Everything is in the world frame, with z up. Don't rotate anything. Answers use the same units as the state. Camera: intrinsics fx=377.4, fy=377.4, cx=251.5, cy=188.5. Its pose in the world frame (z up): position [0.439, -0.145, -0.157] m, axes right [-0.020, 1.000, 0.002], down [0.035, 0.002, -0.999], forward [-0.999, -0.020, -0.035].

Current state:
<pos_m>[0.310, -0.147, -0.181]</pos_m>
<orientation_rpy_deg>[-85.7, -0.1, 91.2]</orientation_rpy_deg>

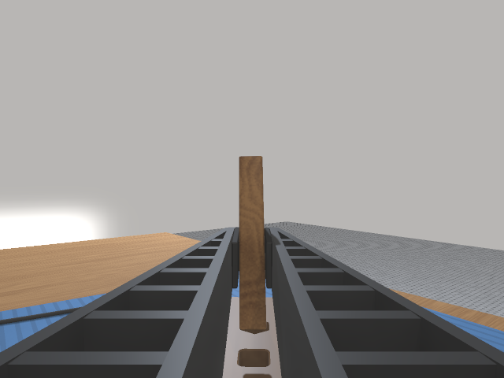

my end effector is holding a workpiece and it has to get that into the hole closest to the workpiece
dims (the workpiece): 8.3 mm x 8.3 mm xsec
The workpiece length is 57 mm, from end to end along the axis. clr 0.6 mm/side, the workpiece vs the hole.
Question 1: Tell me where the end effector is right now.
[0.310, -0.147, -0.181]
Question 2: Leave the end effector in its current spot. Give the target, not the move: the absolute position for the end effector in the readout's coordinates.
[0.310, -0.147, -0.181]
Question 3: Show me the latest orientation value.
[-85.7, -0.1, 91.2]
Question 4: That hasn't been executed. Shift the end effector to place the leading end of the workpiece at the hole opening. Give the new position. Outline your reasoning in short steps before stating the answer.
Now at [0.310, -0.147, -0.181]
Move by [0.000, 0.000, -0.009]
x: 0.310 + 0.000 = 0.310
y: -0.147 + 0.000 = -0.147
z: -0.181 - 0.009 = -0.190
So: [0.310, -0.147, -0.190]
